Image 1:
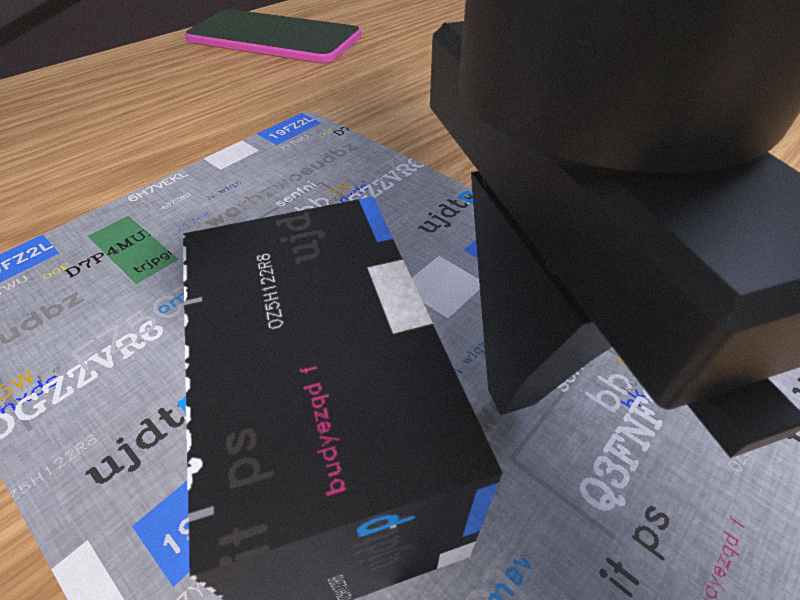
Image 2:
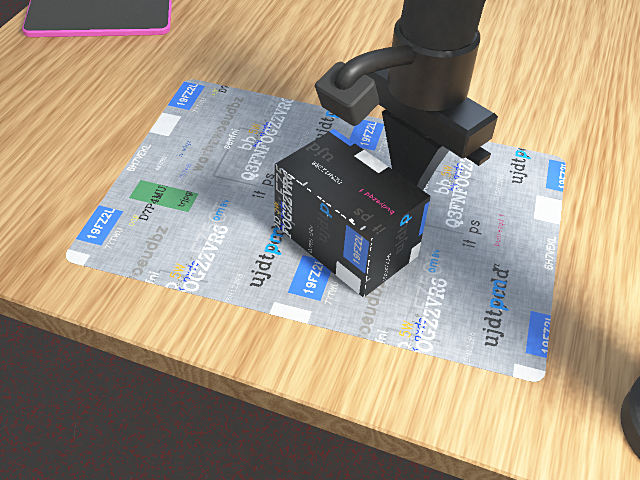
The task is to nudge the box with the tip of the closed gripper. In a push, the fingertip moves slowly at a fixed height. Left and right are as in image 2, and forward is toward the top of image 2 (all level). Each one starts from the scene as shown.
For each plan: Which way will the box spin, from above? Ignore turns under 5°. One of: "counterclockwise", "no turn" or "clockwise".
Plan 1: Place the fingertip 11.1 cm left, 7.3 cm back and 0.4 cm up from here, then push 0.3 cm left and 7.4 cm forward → clockwise
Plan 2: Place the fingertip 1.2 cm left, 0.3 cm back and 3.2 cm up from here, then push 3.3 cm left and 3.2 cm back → no turn
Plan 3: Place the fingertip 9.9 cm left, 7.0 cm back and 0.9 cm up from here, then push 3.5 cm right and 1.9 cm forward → no turn
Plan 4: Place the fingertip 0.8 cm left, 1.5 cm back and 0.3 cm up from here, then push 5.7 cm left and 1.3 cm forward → counterclockwise
